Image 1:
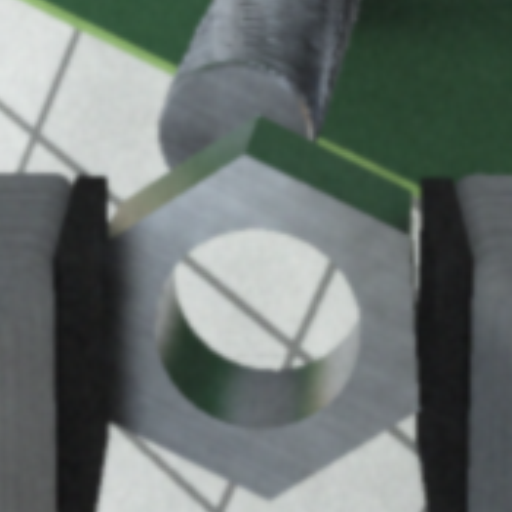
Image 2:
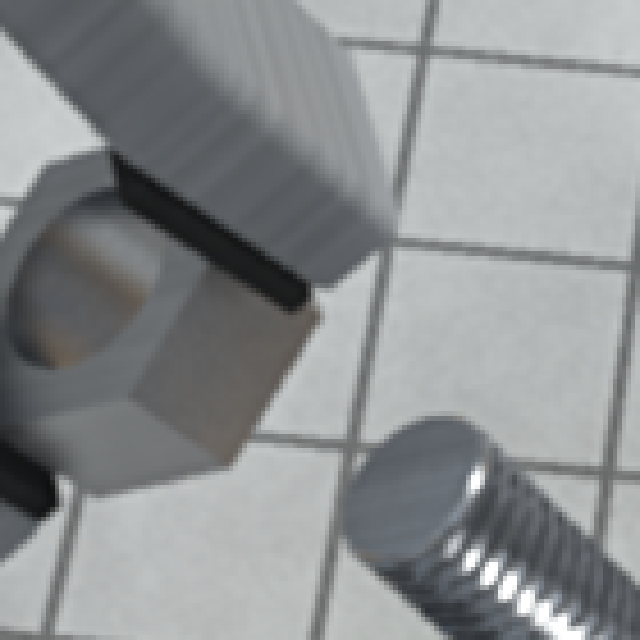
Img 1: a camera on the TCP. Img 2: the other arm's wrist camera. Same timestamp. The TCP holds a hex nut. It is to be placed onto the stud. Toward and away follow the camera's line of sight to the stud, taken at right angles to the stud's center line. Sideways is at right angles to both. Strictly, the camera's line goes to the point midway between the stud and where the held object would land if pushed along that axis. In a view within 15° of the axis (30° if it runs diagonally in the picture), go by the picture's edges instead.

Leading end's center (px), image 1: (270, 277)
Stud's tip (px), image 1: (234, 137)
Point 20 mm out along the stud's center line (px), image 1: (188, 253)
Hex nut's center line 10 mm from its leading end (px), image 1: (257, 328)
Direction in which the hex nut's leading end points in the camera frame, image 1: [0.08, -0.15, 0.99]
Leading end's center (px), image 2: (190, 351)
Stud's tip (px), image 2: (409, 484)
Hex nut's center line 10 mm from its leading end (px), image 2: (86, 278)
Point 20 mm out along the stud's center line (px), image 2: (222, 309)
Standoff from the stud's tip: 16.5 mm
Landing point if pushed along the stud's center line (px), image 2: (343, 492)
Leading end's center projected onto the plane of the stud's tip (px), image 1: (300, 179)
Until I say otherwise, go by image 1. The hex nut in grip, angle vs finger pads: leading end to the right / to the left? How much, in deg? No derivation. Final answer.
Right, 5°
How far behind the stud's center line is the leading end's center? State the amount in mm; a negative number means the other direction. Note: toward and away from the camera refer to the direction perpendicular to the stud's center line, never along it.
1.3
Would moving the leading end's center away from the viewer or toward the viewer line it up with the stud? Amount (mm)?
Toward, 1.3 mm
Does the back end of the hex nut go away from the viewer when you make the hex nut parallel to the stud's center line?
Yes
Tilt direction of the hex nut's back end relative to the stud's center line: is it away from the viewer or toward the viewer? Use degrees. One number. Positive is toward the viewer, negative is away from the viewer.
8
